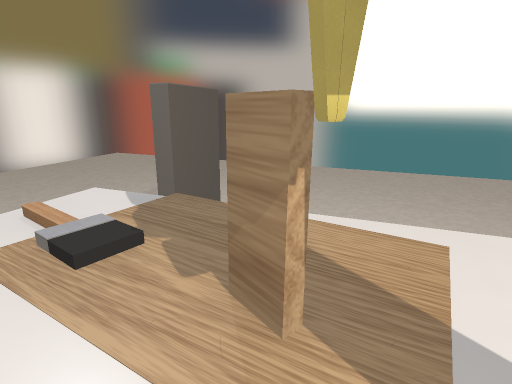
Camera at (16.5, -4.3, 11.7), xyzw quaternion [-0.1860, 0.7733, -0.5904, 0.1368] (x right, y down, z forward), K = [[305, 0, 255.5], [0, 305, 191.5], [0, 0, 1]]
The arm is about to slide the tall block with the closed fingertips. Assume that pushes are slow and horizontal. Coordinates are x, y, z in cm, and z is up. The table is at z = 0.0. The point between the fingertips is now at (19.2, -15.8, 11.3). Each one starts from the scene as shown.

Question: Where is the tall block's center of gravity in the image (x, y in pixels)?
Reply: (263, 211)

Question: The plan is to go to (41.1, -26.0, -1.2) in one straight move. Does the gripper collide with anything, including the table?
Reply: Yes

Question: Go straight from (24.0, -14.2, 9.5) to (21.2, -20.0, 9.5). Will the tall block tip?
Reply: Yes.
